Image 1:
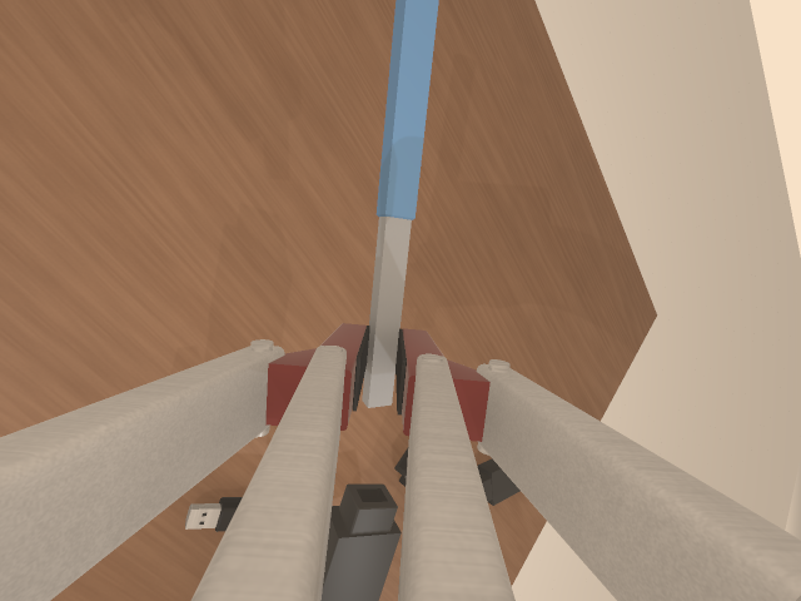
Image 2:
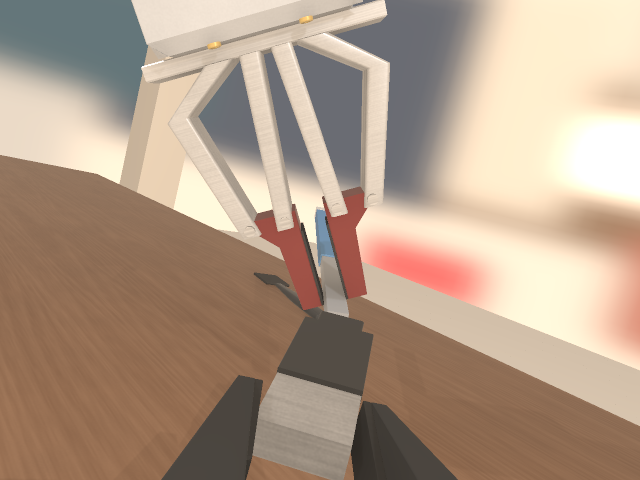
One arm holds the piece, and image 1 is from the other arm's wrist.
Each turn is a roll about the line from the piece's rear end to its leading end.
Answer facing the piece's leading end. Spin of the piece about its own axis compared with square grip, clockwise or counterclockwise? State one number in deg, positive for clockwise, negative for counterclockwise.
+5
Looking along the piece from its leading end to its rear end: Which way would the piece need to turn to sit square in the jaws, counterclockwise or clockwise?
counterclockwise
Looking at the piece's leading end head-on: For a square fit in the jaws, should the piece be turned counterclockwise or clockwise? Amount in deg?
counterclockwise, 5 deg
